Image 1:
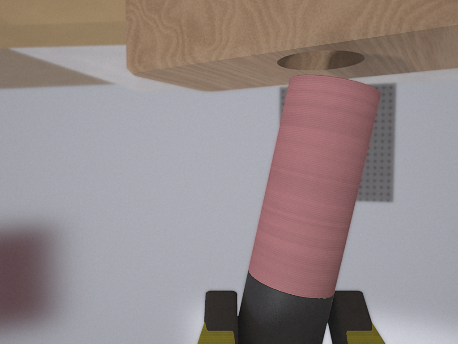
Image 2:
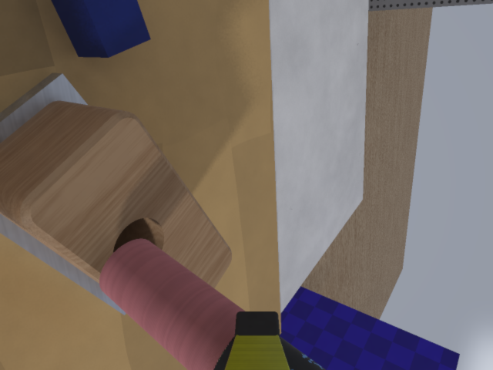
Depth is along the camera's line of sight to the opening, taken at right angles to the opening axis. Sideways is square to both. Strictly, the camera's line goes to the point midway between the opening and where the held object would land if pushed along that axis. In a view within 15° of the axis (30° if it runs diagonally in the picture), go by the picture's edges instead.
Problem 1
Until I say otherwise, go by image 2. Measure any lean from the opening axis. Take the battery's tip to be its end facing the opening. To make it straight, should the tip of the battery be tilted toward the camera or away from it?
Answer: The tip should be tilted 9° away from the camera.
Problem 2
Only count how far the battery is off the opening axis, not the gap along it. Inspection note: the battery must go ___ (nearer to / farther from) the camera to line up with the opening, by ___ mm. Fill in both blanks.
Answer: Farther from, 7.8 mm
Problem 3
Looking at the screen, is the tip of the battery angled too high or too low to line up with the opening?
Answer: Too high
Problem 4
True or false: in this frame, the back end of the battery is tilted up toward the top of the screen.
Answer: False
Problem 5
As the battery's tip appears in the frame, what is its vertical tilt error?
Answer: Tip tilted up
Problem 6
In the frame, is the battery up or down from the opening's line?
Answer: It's down from the line in the frame.
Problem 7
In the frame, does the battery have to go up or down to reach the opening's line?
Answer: It has to go up in the frame.
